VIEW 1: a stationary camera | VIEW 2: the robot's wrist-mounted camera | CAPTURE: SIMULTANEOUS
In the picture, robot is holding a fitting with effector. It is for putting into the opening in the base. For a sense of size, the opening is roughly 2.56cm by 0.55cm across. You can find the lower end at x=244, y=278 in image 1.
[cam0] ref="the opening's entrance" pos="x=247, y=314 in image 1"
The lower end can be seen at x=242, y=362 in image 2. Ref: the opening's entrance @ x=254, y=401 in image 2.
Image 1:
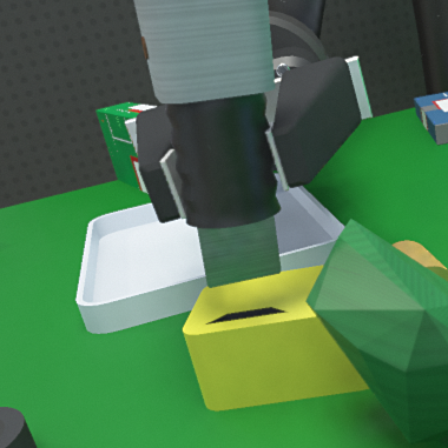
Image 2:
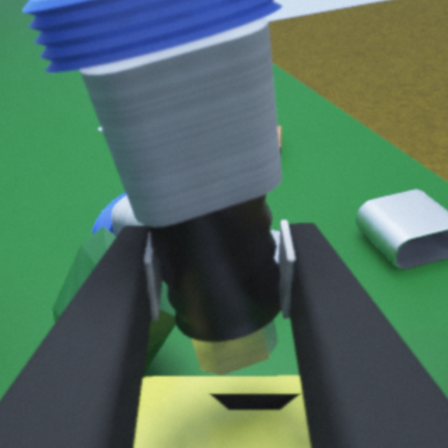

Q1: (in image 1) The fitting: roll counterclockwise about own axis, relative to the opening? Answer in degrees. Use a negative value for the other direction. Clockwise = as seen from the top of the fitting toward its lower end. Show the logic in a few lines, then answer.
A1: Across its lower end, its midline runs from x=210, y=285 to x=276, y=271
Matched to the opening, that would run from x=210, y=280 to x=277, y=276
So it's rolled about 21° counterclockwise
So: 21
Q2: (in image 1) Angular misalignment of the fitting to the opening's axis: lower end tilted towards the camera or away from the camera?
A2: away
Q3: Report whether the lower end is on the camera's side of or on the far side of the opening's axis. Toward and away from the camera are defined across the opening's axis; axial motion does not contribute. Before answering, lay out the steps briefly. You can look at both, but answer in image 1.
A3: Image 1: lower end at x=244, y=278, opening at x=247, y=314
Image 2: lower end at x=242, y=362, opening at x=254, y=401
Let g be the gap along the axis, d the offset away from image 1's camera, and s the offset to the right in image 1
s ≈ 1.7 mm
In image 1 it looks 10.3 mm out along the axis: 0.92 g + 0.4 d = 10.3
In image 2 it looks 9.9 mm out along the axis: 0.61 g - 0.78 d - 0.13 s = 9.9
Solving: g = 12.6 mm, d = -3.1 mm
So: camera's side
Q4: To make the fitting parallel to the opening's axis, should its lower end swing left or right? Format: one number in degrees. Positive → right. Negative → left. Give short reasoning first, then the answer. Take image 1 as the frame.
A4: Lower end at x=244, y=278
50 mm back along its center line: x=216, y=104
If it were straight, that would be at x=199, y=106
The difference has a component of 17.2 px right
At about 3.86 px/mm, that's 17.2 / 3.86 = 4.5 mm
Its top leans asin(4.5 / 50) = 5° that way, so its lower end points left
So: 5
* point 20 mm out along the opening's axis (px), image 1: x=231, y=253
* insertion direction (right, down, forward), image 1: [0.17, 0.90, 0.40]
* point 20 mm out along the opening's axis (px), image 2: x=250, y=350
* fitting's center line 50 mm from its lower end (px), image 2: x=203, y=195
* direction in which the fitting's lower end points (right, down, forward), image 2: [0.20, 0.79, 0.58]
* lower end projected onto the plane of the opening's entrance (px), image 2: x=245, y=393
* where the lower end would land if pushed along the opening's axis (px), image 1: x=253, y=316
